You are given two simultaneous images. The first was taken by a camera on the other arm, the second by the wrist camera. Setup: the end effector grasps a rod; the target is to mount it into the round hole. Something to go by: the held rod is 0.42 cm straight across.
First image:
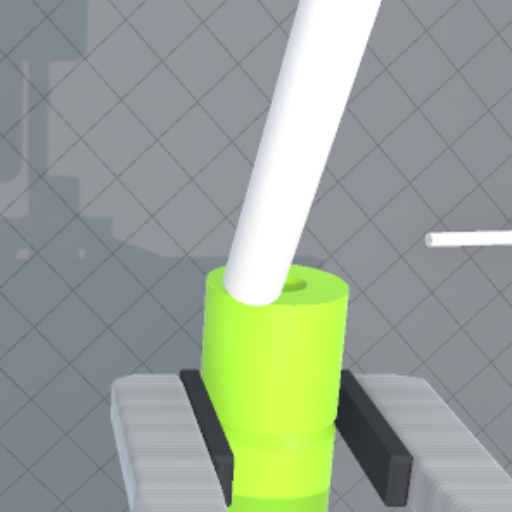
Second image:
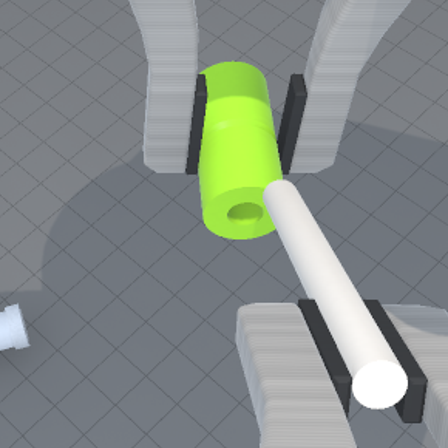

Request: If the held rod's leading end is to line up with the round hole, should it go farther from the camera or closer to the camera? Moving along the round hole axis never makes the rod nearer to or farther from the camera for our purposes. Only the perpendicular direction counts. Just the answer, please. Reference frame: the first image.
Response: farther

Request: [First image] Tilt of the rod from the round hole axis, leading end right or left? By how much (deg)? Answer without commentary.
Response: left, 9°

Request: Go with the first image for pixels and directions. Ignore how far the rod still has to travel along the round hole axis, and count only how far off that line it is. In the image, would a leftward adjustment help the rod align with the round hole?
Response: No

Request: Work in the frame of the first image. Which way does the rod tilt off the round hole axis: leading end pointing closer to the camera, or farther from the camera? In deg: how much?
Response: farther, 31°

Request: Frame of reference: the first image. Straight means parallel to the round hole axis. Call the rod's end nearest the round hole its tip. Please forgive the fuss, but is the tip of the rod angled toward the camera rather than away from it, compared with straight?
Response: No
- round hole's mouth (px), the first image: (276, 282)
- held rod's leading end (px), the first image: (252, 283)
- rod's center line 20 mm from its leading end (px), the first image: (320, 63)
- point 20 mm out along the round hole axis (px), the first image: (296, 21)
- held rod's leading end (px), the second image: (280, 196)
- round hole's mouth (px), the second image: (245, 213)
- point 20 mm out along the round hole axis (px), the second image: (263, 349)
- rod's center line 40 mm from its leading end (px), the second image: (361, 349)
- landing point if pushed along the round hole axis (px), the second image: (278, 184)
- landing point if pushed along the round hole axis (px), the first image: (250, 307)
